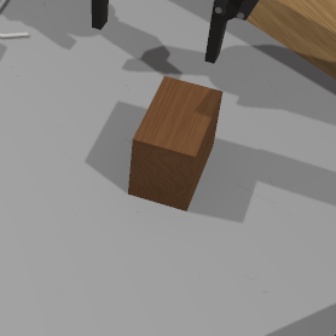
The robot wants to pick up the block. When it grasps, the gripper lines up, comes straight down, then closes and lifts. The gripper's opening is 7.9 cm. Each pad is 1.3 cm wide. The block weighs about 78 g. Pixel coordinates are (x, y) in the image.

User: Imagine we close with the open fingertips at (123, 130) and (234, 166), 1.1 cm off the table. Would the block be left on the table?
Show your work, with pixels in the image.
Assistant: Way in: clear.
The fingers overlap it by 3.9 cm from their tips.
Width at the pads: 4.0 cm
Once gripped, the pads press on it head-on.
Weight: about 78 g
Center of mass: (175, 142), 1.0 cm horizontally from the middle of where it's gripped
The pads can hold that.
Answer: No.
